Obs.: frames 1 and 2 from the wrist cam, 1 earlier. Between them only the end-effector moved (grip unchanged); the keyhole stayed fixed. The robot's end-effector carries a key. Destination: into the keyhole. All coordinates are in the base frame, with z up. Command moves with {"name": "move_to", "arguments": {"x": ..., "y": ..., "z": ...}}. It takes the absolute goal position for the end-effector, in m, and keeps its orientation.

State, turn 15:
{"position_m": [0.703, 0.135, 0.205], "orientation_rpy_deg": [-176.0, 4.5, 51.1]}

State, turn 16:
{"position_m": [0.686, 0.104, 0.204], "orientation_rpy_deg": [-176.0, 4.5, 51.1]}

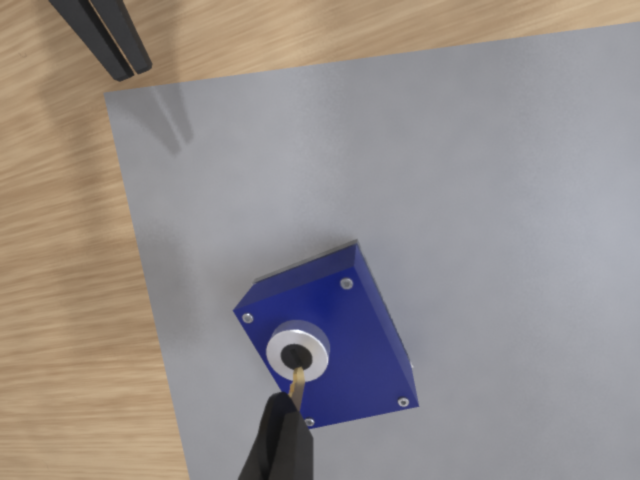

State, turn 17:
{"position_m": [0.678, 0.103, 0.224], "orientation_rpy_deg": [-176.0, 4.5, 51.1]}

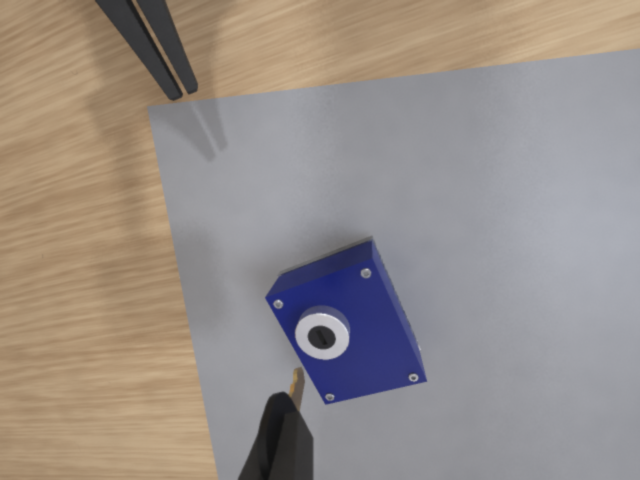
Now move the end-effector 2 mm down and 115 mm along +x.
{"name": "move_to", "arguments": {"x": 0.793, "y": 0.103, "z": 0.222}}

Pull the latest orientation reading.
[-176.0, 4.5, 51.1]

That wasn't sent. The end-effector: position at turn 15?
[0.703, 0.135, 0.205]

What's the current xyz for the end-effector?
[0.678, 0.103, 0.224]
